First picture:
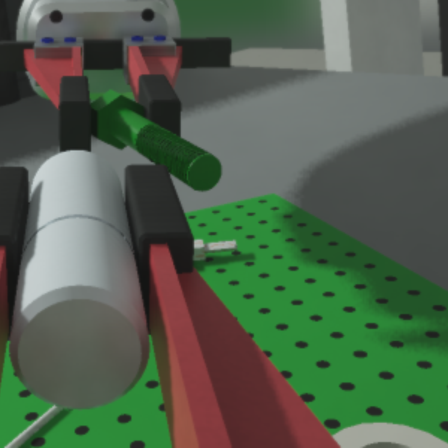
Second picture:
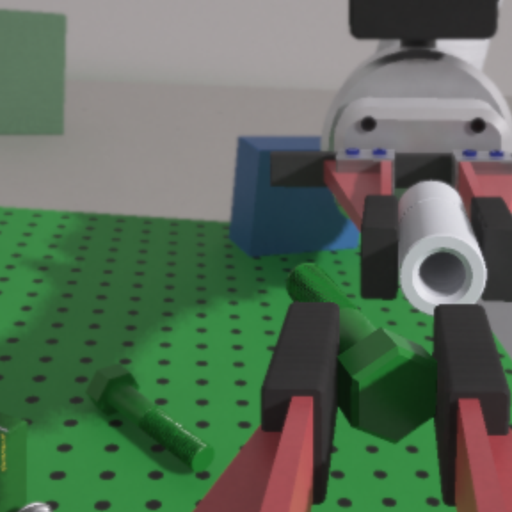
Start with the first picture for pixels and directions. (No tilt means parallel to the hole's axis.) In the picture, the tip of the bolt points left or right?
right

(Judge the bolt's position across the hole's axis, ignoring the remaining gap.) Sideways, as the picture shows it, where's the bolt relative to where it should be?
Too far right
